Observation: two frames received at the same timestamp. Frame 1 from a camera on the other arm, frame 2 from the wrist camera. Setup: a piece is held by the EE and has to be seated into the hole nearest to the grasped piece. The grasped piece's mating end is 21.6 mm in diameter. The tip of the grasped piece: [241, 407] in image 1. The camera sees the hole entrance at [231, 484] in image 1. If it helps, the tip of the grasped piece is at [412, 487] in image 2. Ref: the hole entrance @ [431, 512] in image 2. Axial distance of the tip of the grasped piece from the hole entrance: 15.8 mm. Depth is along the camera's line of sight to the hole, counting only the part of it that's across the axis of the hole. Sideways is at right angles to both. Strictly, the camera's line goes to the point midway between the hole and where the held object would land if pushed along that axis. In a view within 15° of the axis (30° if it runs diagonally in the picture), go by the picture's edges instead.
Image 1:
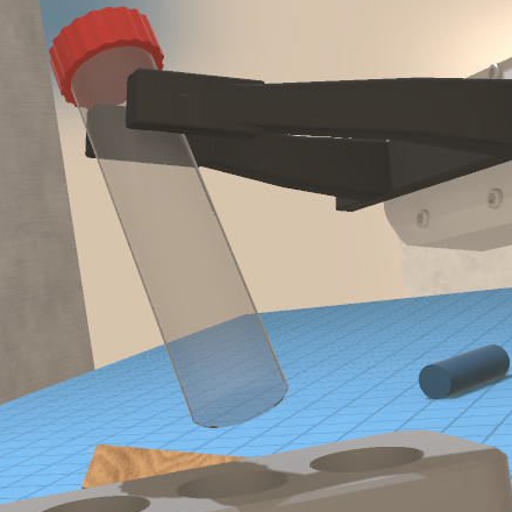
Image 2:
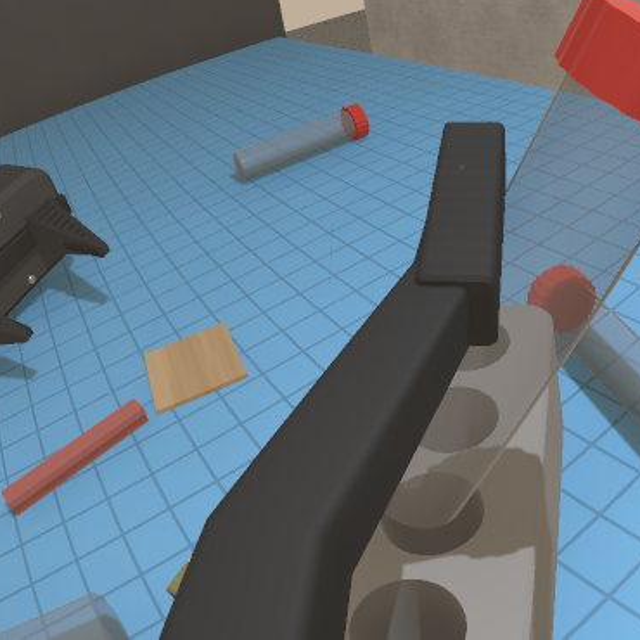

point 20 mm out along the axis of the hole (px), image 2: [413, 458]
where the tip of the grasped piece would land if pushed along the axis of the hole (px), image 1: [252, 480]
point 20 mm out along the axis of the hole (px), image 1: [218, 391]
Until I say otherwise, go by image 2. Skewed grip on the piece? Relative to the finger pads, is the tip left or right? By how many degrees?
left, 25°
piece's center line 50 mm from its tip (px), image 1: [167, 215]
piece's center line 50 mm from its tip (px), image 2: [512, 321]
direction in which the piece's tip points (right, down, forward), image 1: [0.26, 0.83, -0.49]
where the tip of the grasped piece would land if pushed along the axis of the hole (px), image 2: [428, 528]
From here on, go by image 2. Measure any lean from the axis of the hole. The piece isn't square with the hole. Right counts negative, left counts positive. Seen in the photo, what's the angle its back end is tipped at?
-29°
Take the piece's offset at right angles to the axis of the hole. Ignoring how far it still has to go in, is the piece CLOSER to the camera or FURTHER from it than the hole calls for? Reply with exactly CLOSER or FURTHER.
CLOSER
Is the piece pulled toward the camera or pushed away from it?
pulled
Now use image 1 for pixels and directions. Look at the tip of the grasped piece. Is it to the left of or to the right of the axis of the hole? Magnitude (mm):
right, 4 mm
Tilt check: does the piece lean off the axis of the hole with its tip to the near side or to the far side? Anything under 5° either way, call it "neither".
near side
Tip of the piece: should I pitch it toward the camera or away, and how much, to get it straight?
Away, 29°
